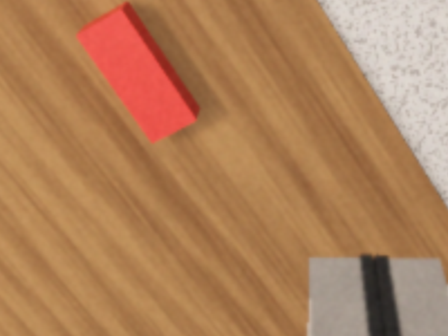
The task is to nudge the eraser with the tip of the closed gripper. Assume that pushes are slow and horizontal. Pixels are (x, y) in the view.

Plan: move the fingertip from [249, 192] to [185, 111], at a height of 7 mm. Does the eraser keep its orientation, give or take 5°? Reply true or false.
true
